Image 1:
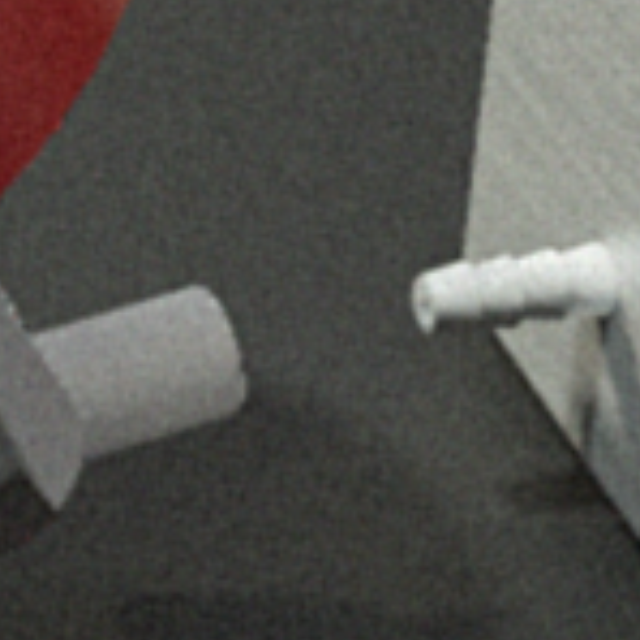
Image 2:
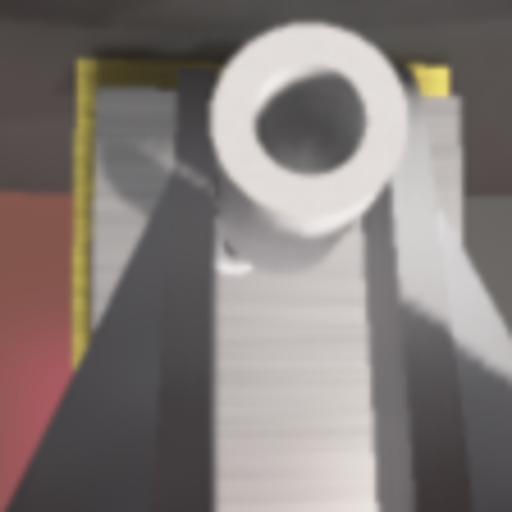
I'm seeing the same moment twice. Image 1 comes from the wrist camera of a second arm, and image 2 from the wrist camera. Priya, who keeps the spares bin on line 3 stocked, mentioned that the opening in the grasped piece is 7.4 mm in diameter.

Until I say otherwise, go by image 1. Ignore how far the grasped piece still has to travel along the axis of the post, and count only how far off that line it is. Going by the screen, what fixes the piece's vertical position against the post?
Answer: Bring it higher
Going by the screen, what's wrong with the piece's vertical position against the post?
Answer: It's low
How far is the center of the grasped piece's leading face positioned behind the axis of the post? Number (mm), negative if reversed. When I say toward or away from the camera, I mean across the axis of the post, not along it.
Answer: 3.6
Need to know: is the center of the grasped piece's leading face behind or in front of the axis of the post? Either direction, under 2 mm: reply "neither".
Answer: behind
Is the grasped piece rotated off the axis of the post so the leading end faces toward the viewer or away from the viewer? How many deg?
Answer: away, 2 degrees
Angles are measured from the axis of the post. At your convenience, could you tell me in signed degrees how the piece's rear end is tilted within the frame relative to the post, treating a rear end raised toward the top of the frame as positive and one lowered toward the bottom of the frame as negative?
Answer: -9°
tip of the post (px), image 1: (424, 304)
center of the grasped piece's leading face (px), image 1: (217, 349)
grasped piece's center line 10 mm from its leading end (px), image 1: (120, 379)
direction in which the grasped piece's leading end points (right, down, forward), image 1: [0.94, -0.29, 0.19]
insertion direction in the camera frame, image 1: [0.98, -0.14, 0.16]
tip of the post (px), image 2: (237, 243)
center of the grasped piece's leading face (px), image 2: (282, 212)
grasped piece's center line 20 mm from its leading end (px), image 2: (291, 183)
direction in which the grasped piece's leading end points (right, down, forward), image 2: [0.00, 0.30, 0.95]
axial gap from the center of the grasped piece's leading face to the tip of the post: 19.9 mm
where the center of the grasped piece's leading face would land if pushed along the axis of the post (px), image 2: (255, 215)
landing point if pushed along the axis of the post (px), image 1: (413, 321)
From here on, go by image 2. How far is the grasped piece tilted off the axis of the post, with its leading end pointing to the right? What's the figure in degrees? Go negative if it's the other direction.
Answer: 7
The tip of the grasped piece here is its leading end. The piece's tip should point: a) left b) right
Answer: a
